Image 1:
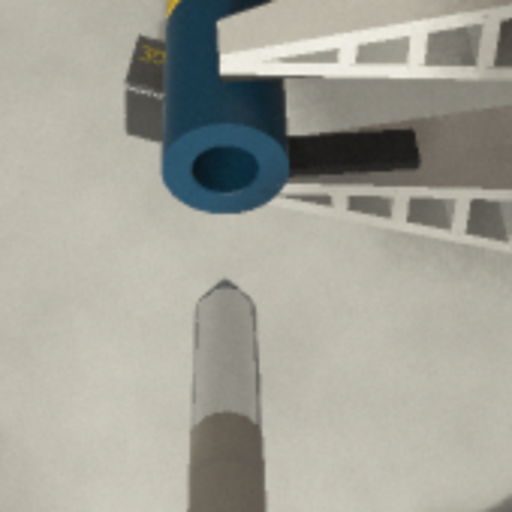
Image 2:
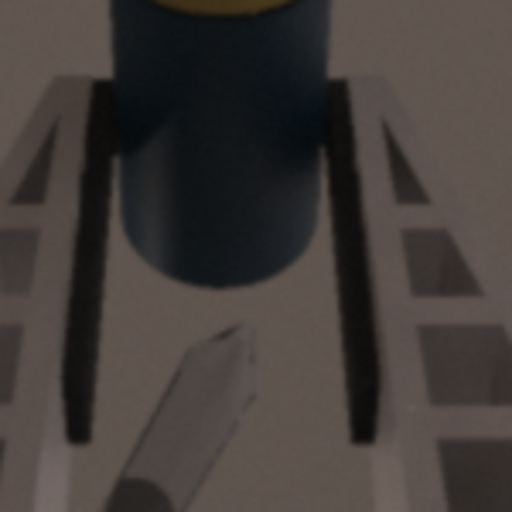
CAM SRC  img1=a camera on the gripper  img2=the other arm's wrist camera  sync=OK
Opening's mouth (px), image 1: (225, 171)
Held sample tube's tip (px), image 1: (225, 285)
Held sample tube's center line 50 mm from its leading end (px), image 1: (227, 502)
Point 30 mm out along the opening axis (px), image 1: (226, 316)
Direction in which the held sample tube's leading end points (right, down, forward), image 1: [-0.01, -0.51, 0.86]
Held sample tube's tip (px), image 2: (245, 332)
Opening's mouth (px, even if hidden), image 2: (219, 204)
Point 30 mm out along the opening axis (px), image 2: (218, 379)
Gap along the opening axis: 21.6 mm
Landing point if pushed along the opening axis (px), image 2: (247, 203)
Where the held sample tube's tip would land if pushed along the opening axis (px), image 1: (224, 183)
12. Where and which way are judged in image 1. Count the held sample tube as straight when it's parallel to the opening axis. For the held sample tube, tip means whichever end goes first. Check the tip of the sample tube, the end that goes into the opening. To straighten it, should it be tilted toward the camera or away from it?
Toward the camera
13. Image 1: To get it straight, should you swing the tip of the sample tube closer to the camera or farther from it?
closer
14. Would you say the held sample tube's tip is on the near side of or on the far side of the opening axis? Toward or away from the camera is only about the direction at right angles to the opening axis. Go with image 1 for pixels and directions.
Far side
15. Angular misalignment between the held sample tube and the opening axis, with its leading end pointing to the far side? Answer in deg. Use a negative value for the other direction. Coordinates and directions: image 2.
+1
